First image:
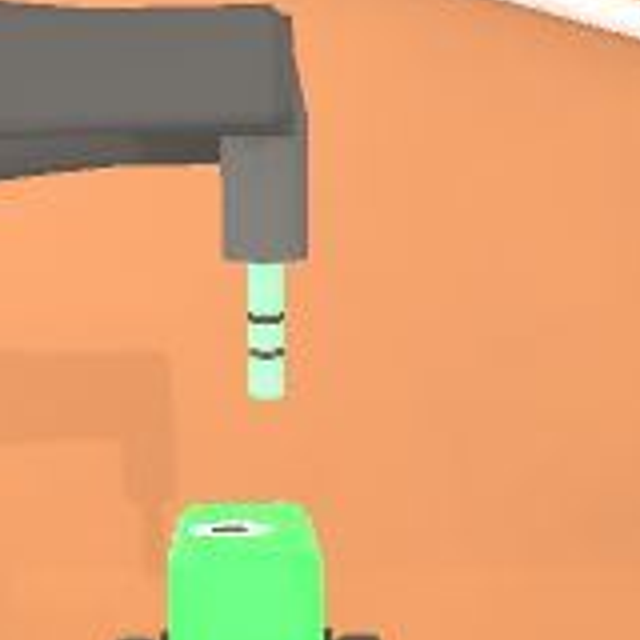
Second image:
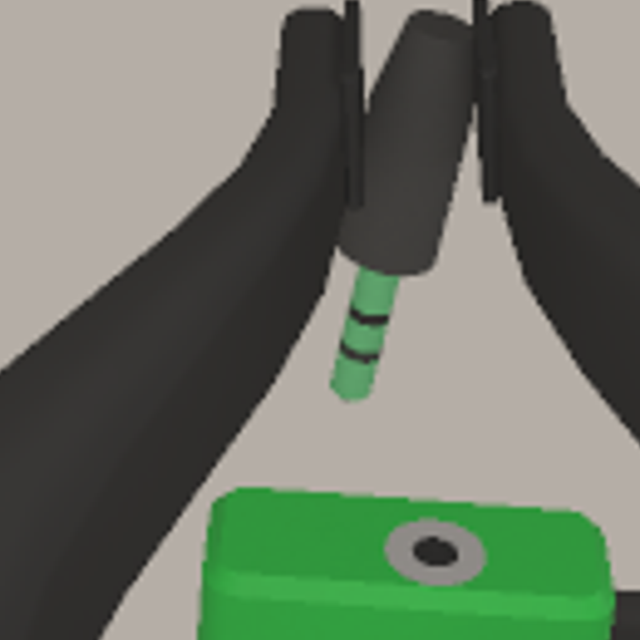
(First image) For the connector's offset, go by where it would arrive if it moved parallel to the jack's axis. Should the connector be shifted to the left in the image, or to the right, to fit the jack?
It should be shifted to the left.
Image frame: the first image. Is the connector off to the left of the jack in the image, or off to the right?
It's off to the right.
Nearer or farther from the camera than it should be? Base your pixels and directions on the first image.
farther
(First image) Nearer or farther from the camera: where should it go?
nearer
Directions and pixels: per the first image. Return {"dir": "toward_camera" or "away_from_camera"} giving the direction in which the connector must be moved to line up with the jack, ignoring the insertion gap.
{"dir": "toward_camera"}
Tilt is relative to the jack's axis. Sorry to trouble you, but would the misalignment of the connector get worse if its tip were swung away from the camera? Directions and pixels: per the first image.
Yes
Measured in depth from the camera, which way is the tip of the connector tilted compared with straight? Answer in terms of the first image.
Away from the camera
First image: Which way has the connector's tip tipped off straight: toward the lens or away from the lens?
Away from the lens, by 8°.
